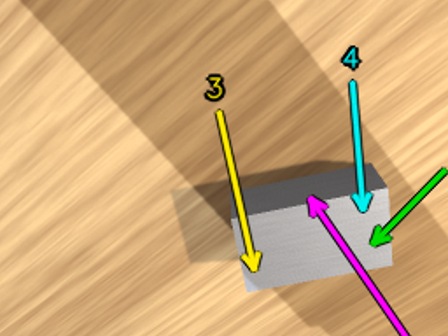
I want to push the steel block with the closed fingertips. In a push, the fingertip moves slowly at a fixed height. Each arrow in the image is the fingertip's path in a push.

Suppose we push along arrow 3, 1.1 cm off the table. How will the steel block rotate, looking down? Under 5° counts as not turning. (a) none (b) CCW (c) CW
b
